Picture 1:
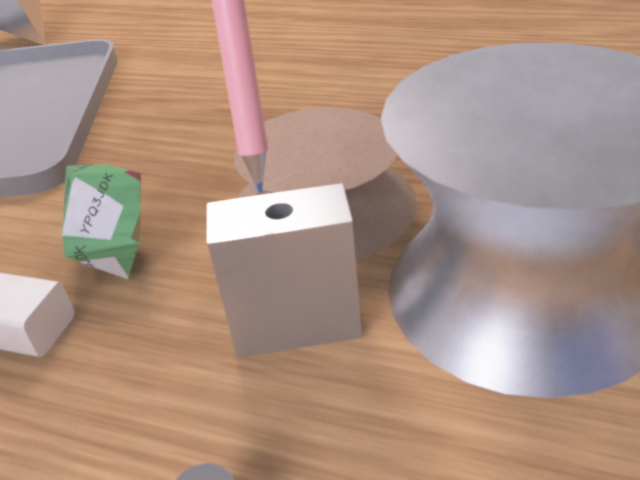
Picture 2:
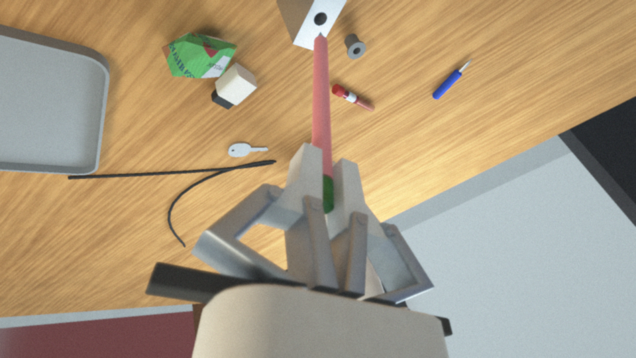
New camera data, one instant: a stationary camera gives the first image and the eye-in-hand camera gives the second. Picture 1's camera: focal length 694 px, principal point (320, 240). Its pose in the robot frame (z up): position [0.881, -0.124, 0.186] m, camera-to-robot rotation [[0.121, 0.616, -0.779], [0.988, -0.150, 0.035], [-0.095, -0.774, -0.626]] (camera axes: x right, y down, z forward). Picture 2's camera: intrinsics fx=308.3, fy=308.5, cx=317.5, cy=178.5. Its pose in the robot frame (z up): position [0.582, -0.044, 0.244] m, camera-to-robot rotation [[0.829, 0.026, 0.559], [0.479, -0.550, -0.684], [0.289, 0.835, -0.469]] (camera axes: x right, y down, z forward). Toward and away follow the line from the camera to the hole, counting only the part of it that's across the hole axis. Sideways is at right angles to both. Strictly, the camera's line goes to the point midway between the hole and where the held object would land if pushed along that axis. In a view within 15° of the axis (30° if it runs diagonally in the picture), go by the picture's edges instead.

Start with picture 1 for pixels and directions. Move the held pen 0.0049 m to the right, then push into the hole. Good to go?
Not yet. Tilt the held pen's rear end 19° nearer to the camera, pivoting on its leading end. Then make that move, and push it straight in.
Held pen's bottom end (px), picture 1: (260, 192)
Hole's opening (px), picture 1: (279, 211)
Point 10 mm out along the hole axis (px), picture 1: (274, 185)
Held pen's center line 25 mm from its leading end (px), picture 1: (247, 114)
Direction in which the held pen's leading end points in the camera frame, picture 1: [0.13, 0.93, 0.34]
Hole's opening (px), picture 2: (320, 19)
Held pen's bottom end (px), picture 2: (320, 32)
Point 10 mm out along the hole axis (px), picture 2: (324, 27)
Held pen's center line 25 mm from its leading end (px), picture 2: (320, 51)
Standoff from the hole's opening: 0.0082 m
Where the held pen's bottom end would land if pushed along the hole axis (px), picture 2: (317, 25)
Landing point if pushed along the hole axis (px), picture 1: (264, 213)

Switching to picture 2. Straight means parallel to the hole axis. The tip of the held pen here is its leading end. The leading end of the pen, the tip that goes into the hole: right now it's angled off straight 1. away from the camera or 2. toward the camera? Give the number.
1

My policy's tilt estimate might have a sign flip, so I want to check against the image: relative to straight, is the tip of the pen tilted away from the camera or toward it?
The tip is tilted away from the camera.
